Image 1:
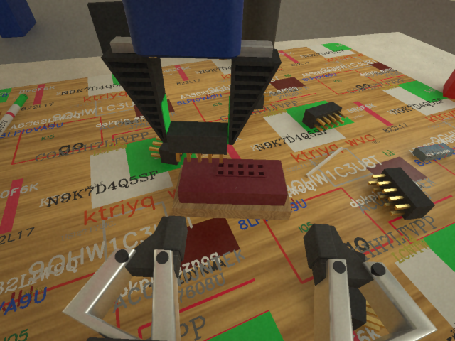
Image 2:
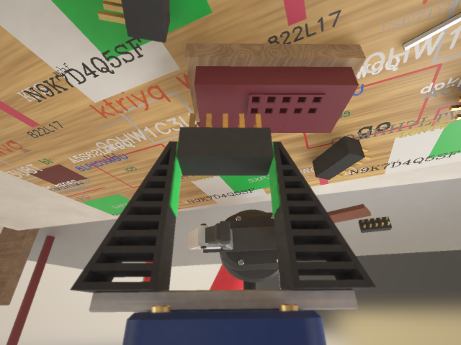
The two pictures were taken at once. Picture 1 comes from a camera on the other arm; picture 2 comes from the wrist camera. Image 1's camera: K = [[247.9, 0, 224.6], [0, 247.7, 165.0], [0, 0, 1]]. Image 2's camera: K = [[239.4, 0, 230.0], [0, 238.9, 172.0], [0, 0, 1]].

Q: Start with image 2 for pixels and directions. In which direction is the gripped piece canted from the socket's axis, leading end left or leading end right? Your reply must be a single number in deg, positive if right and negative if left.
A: 0.0
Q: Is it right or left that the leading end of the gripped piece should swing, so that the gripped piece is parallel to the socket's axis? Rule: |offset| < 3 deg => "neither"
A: neither
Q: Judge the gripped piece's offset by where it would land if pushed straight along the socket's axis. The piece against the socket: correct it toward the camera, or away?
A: away
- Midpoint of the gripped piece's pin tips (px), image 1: (200, 157)
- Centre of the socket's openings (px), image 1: (240, 169)
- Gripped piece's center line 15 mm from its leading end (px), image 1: (199, 142)
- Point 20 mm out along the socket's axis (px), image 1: (242, 150)
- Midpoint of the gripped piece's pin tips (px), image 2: (225, 120)
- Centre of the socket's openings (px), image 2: (284, 106)
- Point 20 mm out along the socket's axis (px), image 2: (289, 135)
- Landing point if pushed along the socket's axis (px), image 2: (225, 105)
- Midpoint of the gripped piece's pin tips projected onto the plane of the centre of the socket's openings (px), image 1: (200, 167)
